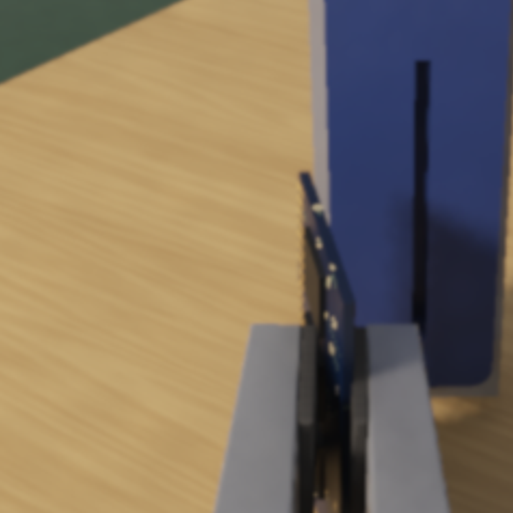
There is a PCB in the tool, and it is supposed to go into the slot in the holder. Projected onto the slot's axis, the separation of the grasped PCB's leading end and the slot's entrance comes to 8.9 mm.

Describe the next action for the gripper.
Swing the PCB's back end 11.4° left, pivoting on its leading end. Shift the PCB 18.3 mm right and 12.9 mm towards the camera. Then slide it straight in.
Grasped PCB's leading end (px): (304, 313)
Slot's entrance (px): (420, 207)
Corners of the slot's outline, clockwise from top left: (414, 60), (430, 59), (425, 338), (411, 339)
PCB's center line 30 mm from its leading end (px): (341, 447)
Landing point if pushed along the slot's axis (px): (306, 279)
